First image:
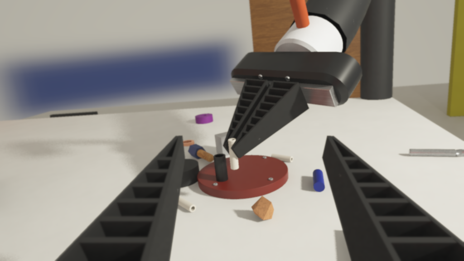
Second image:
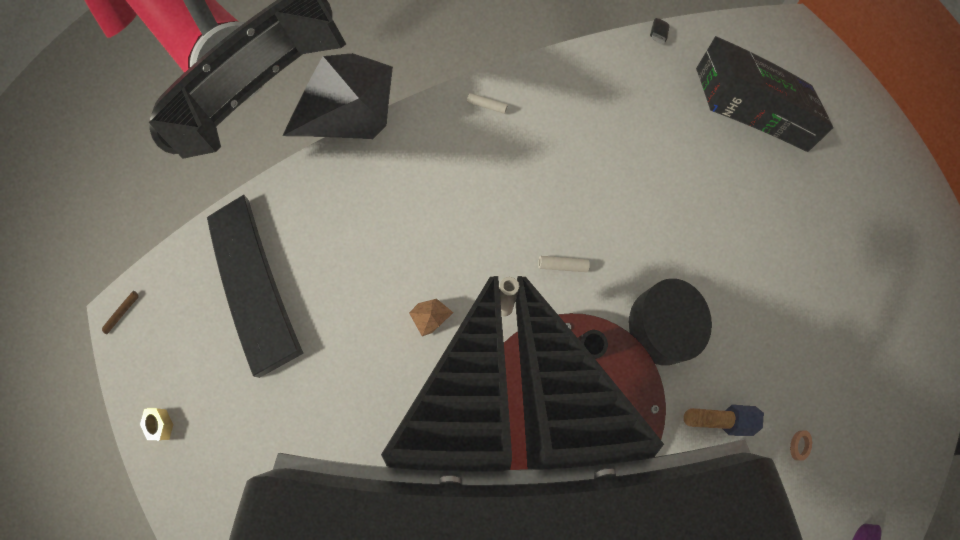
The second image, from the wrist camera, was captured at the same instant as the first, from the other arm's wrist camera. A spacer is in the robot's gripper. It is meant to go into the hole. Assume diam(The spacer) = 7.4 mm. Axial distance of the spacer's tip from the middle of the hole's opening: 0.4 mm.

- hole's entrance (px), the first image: (219, 155)
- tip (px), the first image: (234, 167)
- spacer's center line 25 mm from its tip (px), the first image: (232, 142)
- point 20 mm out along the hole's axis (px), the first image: (217, 137)
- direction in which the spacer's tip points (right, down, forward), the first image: [0.08, 0.94, 0.32]
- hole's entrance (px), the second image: (594, 343)
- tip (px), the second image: (504, 308)
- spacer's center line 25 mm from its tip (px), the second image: (508, 288)
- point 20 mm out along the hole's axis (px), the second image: (611, 335)
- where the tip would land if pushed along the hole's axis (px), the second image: (504, 308)
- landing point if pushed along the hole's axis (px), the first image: (234, 168)
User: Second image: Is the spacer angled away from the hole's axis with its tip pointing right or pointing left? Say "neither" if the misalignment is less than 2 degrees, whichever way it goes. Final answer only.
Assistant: right
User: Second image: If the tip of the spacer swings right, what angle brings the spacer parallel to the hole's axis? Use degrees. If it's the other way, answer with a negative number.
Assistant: -4
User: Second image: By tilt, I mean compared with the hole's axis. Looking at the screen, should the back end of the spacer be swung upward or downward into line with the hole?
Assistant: downward
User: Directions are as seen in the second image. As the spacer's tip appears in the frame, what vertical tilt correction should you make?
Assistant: Tip tilted up
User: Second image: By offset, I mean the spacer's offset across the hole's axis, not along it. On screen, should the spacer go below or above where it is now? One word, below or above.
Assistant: below
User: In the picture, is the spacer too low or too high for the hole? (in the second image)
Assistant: It's too high in the picture.
